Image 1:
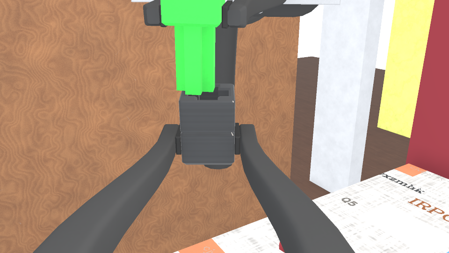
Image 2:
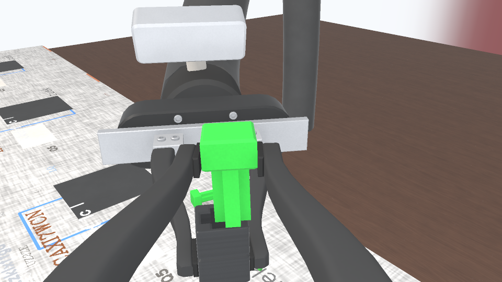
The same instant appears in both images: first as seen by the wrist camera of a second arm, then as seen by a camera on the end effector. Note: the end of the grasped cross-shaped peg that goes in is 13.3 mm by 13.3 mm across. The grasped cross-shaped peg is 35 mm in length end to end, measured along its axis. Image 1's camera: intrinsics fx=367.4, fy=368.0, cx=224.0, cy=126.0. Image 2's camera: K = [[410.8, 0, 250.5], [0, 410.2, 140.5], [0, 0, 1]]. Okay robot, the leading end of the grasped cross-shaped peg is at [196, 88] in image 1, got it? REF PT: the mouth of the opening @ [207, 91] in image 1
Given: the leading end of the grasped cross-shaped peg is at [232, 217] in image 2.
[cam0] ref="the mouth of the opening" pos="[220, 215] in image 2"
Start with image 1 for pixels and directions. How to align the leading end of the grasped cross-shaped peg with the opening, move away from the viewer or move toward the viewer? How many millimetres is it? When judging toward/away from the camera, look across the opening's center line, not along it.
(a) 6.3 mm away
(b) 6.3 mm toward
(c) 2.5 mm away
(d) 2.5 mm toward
d

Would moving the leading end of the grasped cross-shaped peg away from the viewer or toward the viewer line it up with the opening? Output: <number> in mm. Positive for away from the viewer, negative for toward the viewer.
-2.5

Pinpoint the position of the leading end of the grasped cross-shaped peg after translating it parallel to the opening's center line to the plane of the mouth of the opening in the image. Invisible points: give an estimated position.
[196, 89]

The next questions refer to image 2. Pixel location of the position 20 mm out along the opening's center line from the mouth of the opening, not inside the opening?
[218, 167]

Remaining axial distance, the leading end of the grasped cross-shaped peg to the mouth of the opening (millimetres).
0.3 mm

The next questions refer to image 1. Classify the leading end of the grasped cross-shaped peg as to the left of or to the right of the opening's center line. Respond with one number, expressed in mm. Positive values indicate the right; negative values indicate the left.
-4.3

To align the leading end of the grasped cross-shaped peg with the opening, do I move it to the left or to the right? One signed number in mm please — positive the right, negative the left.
4.3

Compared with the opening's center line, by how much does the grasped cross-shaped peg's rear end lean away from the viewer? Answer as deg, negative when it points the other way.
1

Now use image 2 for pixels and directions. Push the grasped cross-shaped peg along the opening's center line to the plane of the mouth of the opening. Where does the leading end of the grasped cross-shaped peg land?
[232, 217]

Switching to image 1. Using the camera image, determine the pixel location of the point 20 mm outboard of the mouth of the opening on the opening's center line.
[206, 35]

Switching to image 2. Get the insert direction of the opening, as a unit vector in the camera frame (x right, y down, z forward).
[0.01, 0.93, 0.37]

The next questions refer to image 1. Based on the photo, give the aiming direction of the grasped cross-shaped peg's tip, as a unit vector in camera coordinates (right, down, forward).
[-0.02, 0.91, 0.41]

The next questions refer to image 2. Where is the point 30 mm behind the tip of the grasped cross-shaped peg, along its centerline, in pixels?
[228, 143]

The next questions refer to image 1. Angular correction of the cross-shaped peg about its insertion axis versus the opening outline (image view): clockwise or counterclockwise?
counterclockwise
